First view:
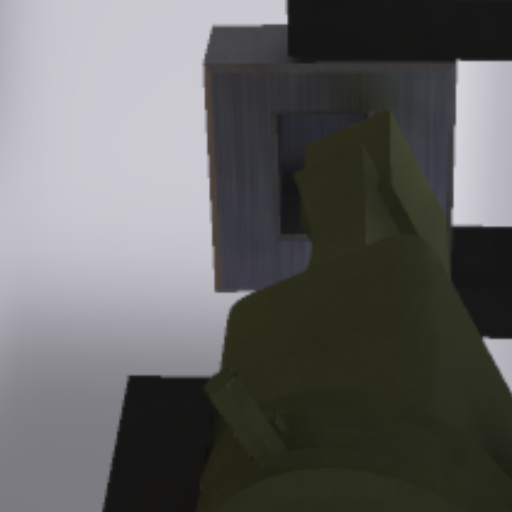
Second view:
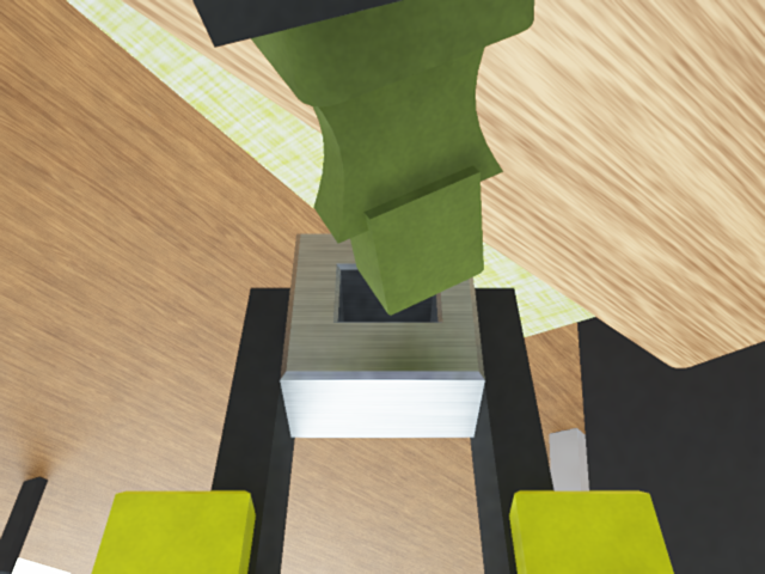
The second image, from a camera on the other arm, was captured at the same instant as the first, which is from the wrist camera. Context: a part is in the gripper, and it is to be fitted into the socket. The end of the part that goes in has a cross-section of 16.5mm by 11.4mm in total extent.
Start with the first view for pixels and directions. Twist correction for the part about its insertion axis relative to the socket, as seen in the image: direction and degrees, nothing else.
clockwise 26°
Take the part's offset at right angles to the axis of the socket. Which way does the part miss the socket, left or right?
right
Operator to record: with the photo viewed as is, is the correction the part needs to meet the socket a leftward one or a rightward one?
Leftward
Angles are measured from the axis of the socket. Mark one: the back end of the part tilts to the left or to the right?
left
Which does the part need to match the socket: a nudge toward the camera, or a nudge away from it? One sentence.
It needs a nudge away from the camera.
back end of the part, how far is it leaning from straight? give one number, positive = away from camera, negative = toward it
+8°
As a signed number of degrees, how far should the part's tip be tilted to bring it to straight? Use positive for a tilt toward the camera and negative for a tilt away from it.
-8°
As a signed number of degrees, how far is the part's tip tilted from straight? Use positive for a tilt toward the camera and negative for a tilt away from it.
+8°
